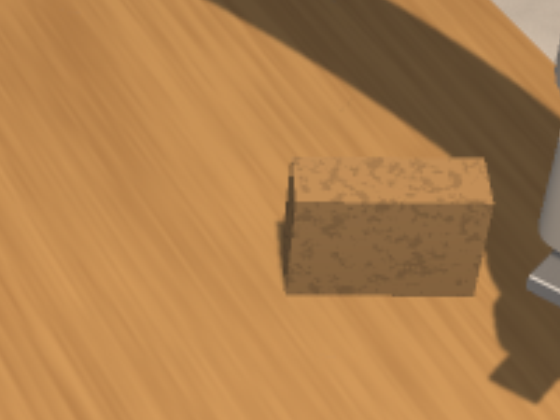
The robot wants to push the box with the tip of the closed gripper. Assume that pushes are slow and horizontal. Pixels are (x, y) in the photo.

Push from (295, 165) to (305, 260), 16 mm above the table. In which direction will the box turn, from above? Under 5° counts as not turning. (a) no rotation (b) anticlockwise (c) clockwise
b
